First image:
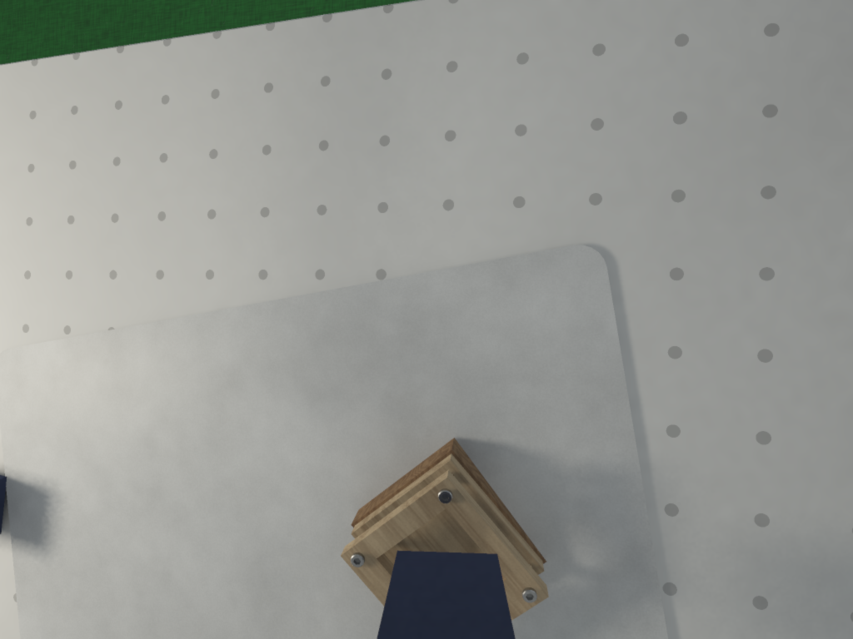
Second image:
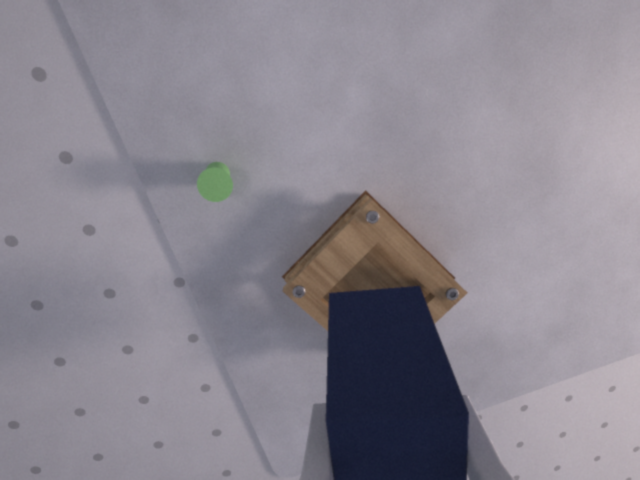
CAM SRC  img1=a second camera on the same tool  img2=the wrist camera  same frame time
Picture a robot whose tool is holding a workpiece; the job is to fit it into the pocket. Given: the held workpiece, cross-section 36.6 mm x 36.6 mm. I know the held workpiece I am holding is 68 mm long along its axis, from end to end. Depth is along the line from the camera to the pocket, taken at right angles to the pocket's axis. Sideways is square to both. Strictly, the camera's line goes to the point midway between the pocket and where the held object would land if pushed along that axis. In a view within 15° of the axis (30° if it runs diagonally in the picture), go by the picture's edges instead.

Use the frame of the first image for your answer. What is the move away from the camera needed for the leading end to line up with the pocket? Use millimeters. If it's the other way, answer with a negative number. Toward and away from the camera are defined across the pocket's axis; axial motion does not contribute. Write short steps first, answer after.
The first image: leading end at (446, 601), pocket at (440, 568)
The second image: leading end at (376, 326), pocket at (377, 298)
Let g be the gap along the axis, d the offset away from the first image's camera, and s the offset to the right in the first image
s ≈ 4.0 mm
In the first image it looks 10.2 mm out along the axis: 0.59 g + 0.8 d - 0.01 s = 10.2
In the second image it looks 10.6 mm out along the axis: 0.38 g - 0.84 d - 0.39 s = 10.6
Solving: g = 22.9 mm, d = -4.1 mm
Answer: 4.1
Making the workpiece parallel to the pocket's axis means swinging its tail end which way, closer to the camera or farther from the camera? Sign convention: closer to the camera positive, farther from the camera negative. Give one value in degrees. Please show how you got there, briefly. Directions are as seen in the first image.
If it were straight, the workpiece would be seen about 39° from end-on
It's seen about 30° from end-on
Its tail end leans 39 - 30 = 9° closer to the camera, so its leading end points farther from the camera
Answer: -9
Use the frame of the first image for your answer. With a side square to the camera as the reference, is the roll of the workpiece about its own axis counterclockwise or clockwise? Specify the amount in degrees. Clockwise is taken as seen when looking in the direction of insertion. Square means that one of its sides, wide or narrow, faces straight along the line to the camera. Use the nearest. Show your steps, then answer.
Across its leading end, its midline runs from (397, 600) to (495, 603)
Square to the camera, that would run from (397, 600) to (495, 603)
So it's rolled about 0°
Answer: 0 degrees
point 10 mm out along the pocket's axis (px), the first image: (437, 585)
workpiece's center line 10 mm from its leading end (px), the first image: (446, 618)
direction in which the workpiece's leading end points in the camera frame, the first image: [0.05, 0.02, 1.00]
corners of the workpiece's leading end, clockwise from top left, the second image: (330, 293), (418, 286), (420, 358), (338, 363)
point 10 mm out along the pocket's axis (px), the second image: (381, 306)
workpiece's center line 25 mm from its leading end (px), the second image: (382, 366)
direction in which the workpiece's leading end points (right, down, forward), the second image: [0.04, -0.39, 0.92]
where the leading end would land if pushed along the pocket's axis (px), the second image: (368, 306)
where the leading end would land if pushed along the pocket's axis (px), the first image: (451, 561)
